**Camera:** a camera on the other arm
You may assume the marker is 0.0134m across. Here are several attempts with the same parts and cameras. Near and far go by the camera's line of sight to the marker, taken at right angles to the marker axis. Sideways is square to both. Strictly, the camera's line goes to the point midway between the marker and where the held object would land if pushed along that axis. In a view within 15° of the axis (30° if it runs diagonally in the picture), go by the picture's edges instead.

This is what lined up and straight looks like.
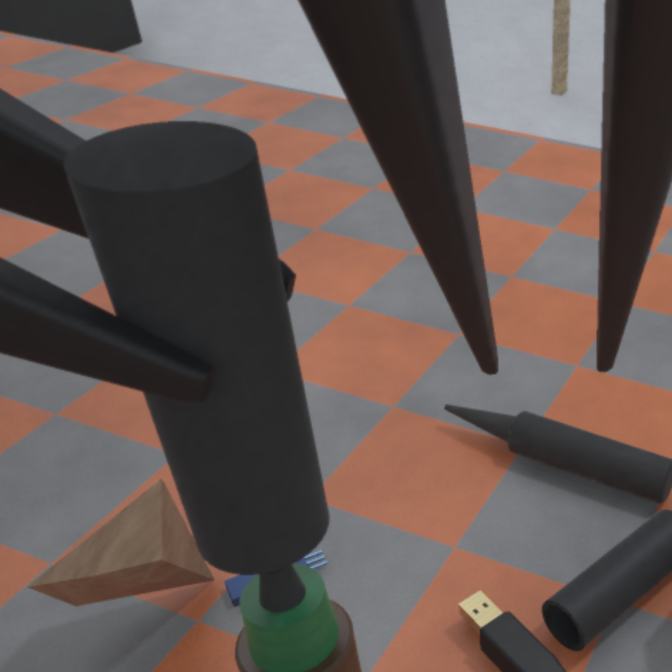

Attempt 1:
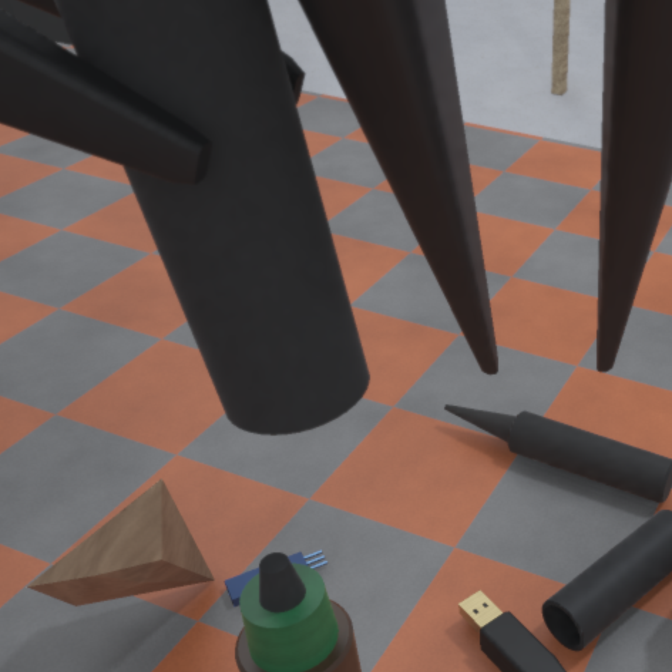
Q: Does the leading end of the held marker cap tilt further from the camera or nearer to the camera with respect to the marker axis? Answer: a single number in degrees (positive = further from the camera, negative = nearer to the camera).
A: -4
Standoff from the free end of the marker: 30.0 mm

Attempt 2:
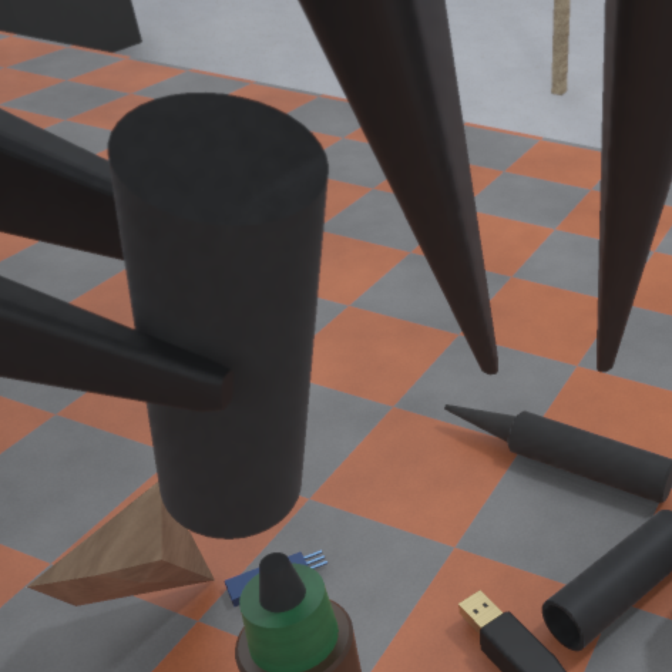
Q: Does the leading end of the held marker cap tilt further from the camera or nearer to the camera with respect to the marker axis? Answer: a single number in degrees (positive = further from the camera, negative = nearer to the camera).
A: 18
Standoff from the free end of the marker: 14.7 mm

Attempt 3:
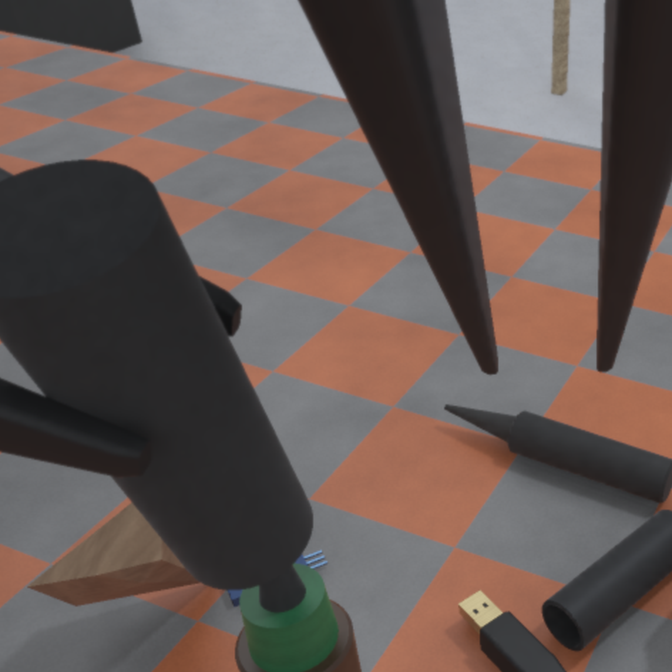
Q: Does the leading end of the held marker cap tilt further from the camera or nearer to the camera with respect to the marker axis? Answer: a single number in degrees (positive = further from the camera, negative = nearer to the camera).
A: 11
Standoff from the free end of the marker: 8.7 mm

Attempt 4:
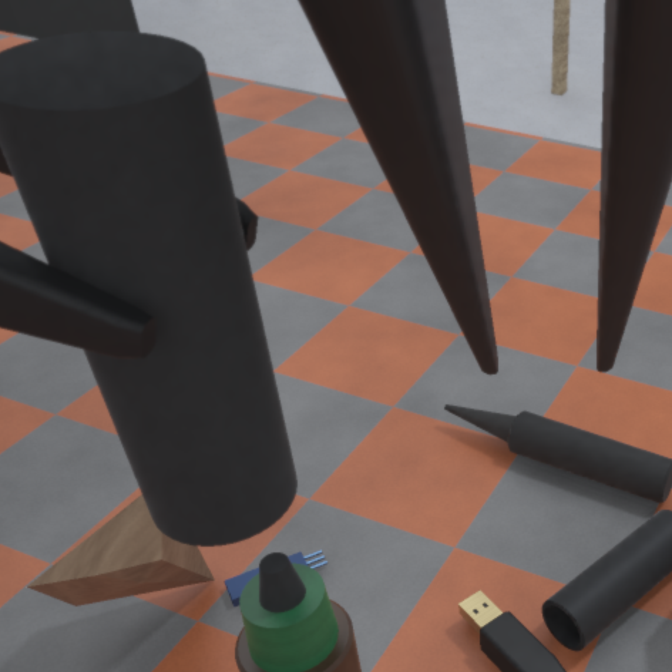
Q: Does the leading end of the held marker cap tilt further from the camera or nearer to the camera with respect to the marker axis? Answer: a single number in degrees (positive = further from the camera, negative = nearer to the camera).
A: 3
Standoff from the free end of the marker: 17.7 mm

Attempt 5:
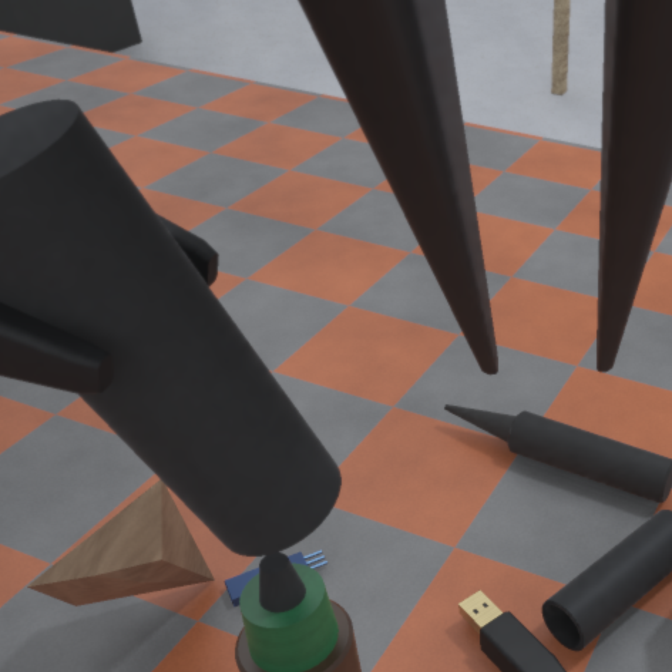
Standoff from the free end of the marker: 12.5 mm

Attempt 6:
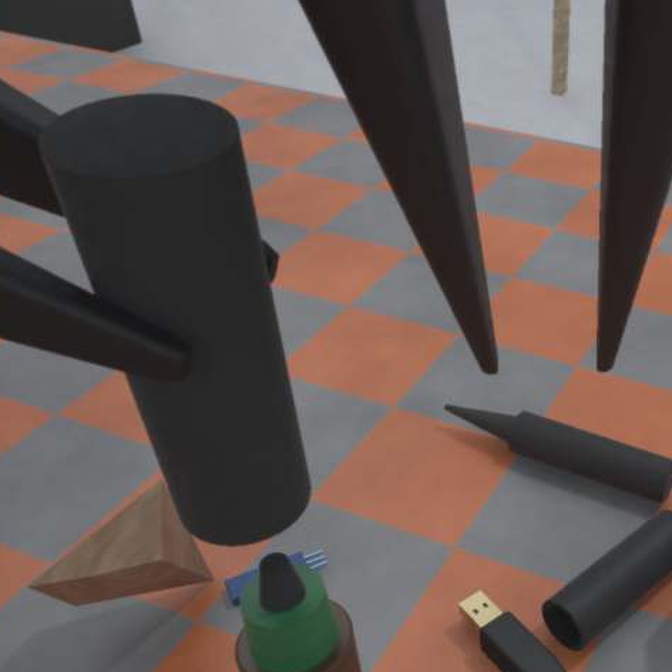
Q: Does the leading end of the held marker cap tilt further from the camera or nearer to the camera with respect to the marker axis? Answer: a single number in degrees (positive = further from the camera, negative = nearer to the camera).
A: 5
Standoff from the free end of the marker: 10.0 mm

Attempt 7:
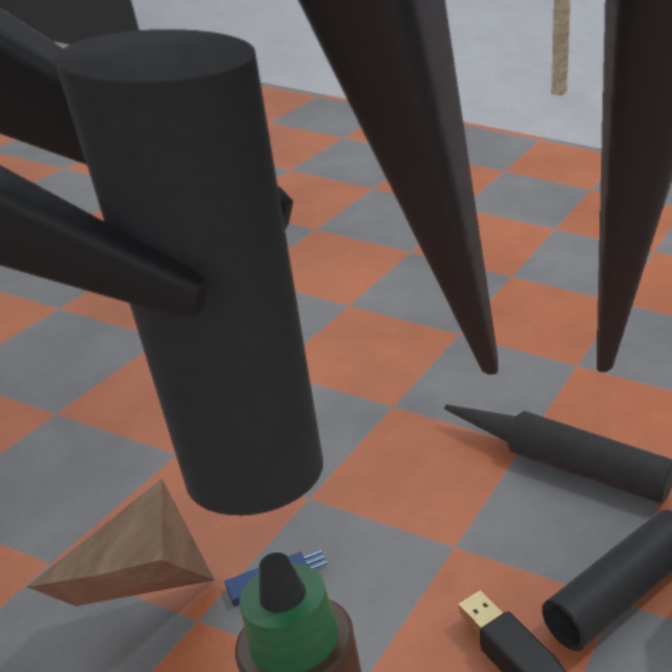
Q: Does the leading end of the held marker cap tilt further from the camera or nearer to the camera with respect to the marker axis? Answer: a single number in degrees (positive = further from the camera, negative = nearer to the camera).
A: -1
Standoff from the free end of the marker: 15.7 mm
